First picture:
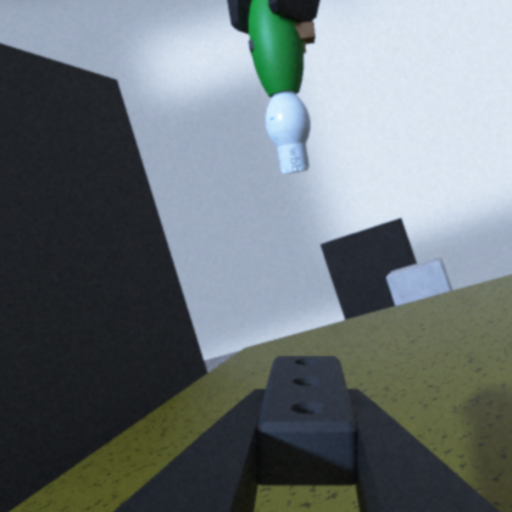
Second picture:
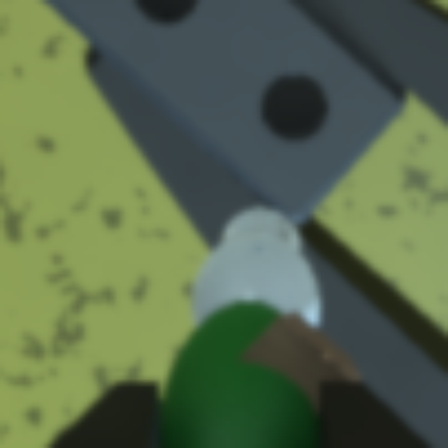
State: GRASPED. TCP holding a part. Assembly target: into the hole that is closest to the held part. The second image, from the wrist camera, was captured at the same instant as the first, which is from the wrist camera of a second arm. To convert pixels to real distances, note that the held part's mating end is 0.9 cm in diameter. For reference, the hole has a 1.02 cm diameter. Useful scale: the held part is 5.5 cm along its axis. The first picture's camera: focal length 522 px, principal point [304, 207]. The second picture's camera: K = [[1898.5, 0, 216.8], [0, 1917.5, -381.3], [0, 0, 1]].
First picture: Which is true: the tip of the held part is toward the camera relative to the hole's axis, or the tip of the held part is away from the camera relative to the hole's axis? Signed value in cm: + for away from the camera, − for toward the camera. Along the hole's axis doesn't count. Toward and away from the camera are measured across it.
0.4
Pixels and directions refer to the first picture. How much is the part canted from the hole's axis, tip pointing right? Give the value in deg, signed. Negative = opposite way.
8
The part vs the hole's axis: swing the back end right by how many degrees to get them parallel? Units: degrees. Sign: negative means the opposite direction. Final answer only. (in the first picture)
8
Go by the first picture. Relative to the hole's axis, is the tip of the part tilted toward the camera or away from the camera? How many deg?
3° away
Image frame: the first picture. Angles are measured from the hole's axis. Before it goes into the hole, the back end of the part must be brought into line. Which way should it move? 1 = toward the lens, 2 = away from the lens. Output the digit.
2
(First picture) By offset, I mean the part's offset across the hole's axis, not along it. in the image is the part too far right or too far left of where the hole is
too far left
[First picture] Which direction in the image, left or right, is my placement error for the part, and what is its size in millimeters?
Left, 4 mm
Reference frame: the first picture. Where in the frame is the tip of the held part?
[295, 172]
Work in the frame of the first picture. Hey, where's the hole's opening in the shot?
[308, 407]
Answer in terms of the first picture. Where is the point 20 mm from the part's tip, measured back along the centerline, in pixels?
[286, 107]
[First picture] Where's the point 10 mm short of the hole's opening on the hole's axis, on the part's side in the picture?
[308, 372]
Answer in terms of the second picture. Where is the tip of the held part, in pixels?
[261, 241]
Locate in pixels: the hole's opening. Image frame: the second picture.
[294, 106]
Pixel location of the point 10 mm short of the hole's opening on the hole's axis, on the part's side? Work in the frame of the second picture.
[296, 122]
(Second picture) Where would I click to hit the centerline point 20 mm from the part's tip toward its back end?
[252, 324]
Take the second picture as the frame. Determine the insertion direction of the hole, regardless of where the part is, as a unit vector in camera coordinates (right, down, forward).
[0.01, 0.03, 1.00]
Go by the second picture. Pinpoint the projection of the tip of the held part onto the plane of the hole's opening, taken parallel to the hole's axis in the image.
[256, 105]
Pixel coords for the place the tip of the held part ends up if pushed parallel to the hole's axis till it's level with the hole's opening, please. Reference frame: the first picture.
[295, 402]
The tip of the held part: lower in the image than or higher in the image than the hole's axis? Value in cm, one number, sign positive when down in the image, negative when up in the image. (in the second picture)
0.0
